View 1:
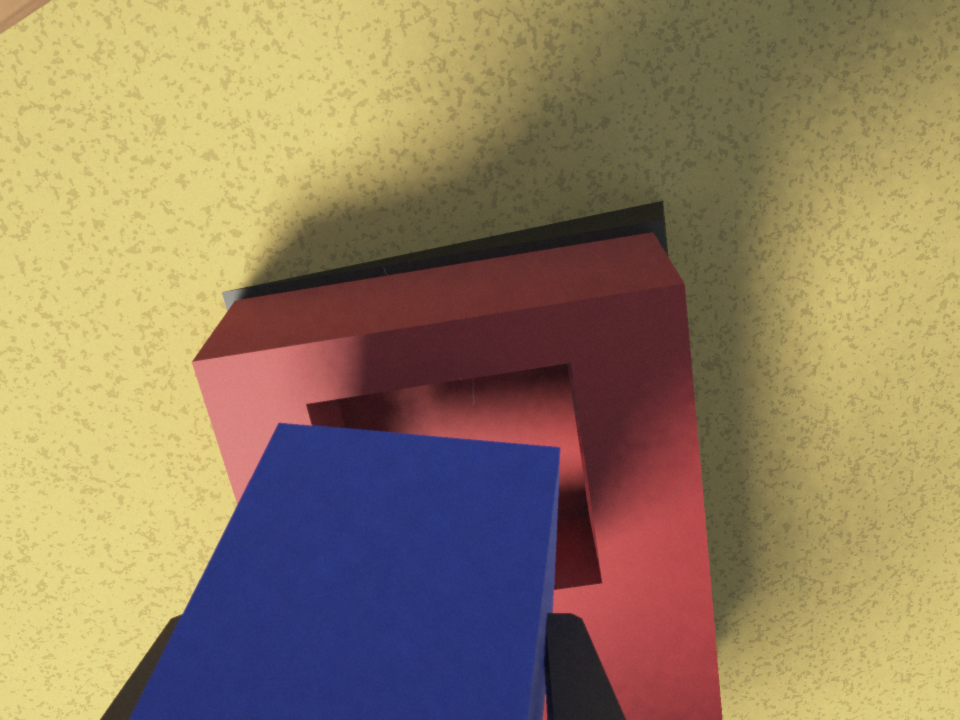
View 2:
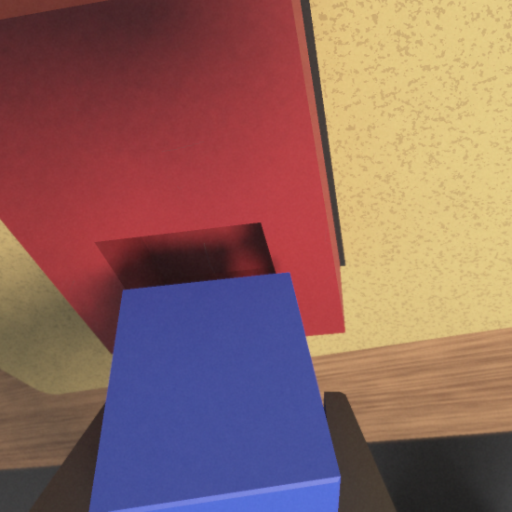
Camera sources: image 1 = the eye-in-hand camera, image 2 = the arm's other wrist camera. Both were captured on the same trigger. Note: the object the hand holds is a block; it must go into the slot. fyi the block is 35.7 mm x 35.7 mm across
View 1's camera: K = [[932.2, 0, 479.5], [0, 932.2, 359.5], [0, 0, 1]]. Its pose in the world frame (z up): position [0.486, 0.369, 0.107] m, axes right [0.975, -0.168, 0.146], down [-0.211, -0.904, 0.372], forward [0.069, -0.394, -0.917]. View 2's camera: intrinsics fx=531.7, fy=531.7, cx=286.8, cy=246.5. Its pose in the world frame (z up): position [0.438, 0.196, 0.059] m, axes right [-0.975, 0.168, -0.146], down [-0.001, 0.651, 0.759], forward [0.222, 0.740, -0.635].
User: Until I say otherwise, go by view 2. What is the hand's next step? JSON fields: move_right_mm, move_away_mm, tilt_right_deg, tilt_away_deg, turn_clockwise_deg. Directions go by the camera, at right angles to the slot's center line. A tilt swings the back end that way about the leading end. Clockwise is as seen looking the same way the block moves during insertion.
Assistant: {"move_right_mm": -5.0, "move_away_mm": -2.2, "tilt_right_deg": -6, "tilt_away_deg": 14, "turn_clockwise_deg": -10}
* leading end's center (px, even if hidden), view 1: [424, 531]
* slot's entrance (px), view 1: [460, 497]
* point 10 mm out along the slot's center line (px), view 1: [459, 535]
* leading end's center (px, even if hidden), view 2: [215, 338]
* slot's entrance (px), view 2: [200, 284]
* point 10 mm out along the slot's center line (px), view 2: [196, 318]
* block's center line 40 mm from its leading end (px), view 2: [225, 501]
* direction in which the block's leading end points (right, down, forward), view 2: [-0.15, -0.58, 0.80]
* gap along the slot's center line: 13.6 mm
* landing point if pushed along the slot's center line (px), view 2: [220, 291]
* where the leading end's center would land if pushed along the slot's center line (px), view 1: [429, 480]
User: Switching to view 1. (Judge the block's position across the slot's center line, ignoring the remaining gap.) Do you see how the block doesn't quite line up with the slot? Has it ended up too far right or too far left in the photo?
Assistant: It's ended up too far left.
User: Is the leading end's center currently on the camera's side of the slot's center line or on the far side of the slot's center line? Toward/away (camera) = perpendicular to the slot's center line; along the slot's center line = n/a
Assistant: camera's side
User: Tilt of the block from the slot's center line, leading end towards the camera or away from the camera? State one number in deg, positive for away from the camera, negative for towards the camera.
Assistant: -13
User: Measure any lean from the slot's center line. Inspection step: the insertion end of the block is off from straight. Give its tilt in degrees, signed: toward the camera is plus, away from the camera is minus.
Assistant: 13°
